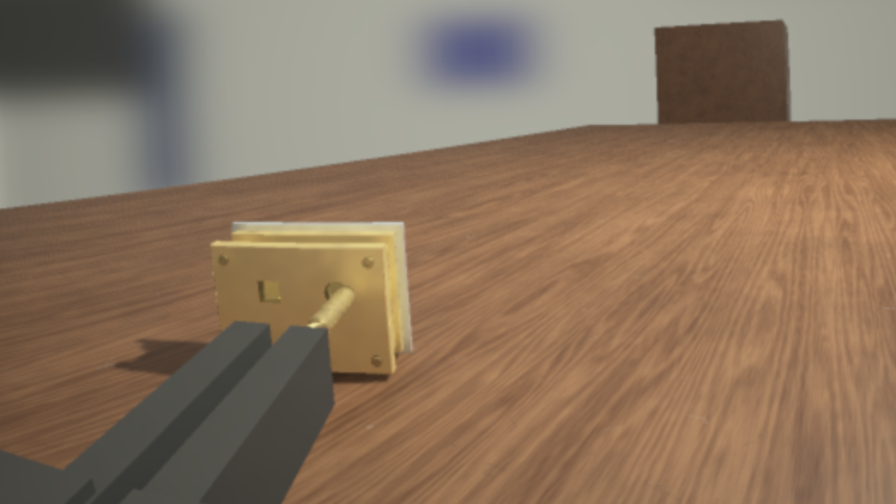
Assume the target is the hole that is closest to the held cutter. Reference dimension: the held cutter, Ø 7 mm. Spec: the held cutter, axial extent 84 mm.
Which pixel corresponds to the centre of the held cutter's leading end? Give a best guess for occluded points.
(346, 294)
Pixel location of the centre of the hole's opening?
(336, 294)
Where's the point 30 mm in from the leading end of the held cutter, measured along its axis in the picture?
(324, 320)
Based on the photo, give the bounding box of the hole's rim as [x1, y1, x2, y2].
[324, 281, 349, 306]
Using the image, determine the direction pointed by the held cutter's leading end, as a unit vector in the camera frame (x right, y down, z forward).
[-0.02, 0.01, 1.00]
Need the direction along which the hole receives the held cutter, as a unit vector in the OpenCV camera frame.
[-0.02, 0.00, 1.00]
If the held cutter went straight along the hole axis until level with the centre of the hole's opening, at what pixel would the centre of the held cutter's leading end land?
(346, 294)
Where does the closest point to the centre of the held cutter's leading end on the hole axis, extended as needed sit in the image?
(336, 294)
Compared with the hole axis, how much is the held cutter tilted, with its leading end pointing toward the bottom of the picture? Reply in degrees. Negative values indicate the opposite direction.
1
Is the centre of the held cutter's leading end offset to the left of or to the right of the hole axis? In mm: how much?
Right, 3.7 mm
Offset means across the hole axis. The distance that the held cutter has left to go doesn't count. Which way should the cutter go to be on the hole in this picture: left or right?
left
